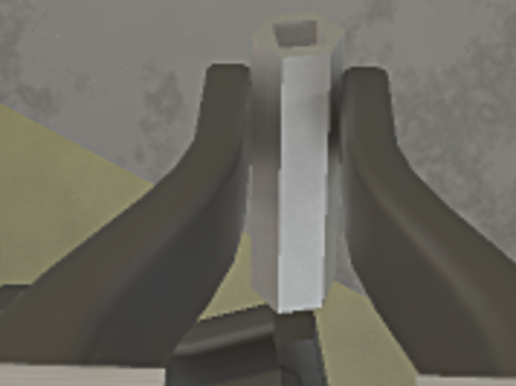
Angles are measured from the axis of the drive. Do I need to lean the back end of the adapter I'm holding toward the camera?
Yes.
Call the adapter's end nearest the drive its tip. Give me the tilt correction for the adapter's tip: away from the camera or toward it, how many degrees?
Away from the camera, 1.8°
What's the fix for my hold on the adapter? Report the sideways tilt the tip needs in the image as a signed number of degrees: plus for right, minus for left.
10.2°
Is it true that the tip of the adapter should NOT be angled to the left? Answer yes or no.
yes
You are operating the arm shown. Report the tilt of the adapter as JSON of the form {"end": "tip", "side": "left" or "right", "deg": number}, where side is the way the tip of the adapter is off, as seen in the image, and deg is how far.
{"end": "tip", "side": "left", "deg": 10.2}
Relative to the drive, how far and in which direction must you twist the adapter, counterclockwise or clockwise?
Twist it 9.4° clockwise.
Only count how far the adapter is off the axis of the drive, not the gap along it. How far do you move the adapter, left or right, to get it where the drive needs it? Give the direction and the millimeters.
1 mm left
